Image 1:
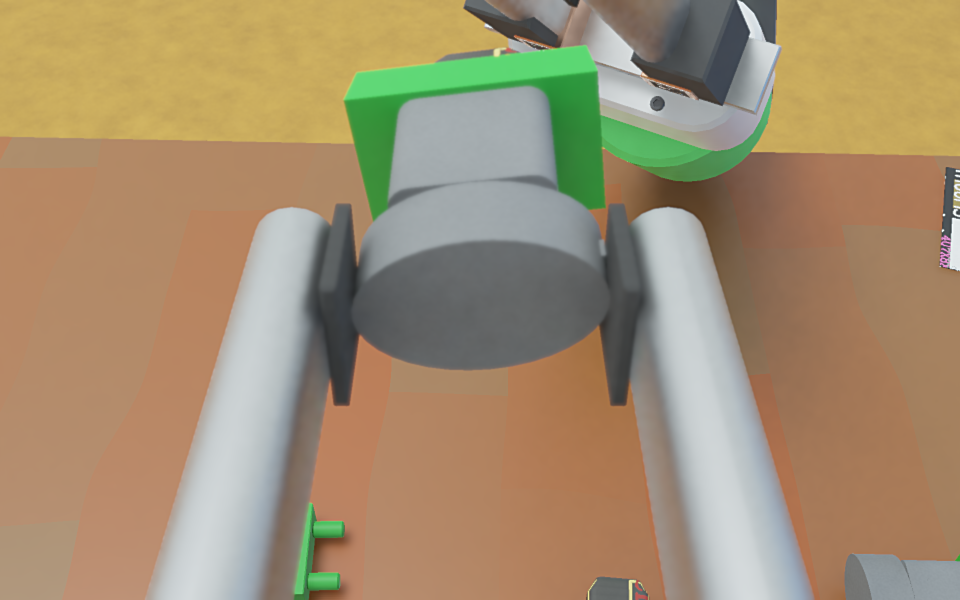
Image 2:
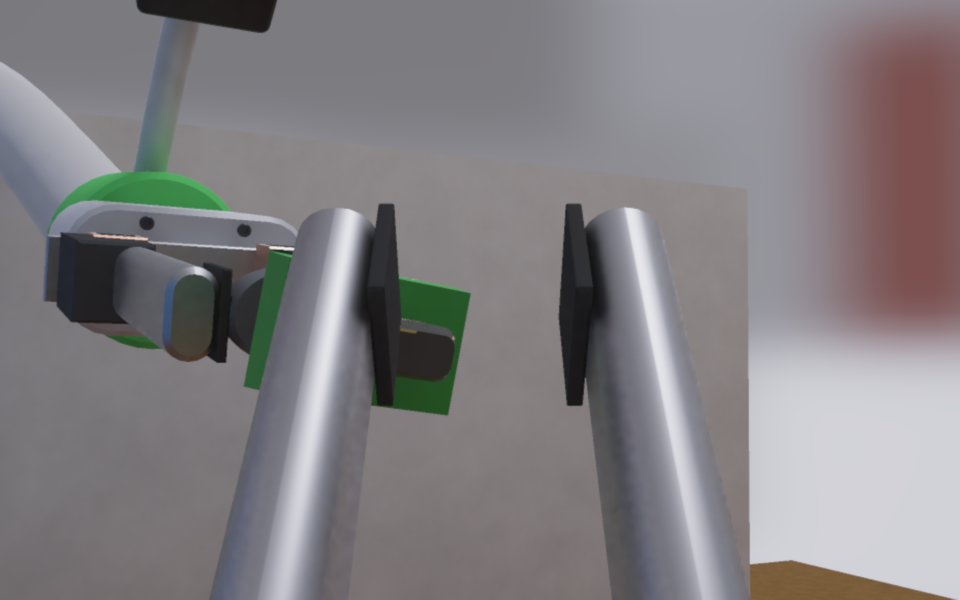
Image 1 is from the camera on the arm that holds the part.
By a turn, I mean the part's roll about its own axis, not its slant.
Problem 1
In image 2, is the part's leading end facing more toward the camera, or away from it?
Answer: toward
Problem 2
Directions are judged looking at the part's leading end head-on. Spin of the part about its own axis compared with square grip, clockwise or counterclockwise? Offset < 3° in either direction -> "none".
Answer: clockwise
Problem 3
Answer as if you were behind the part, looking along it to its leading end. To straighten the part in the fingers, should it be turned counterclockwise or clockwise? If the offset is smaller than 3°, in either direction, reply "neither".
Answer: clockwise
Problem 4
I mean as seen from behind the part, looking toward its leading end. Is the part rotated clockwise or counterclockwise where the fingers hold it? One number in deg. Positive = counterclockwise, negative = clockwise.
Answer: 7.3
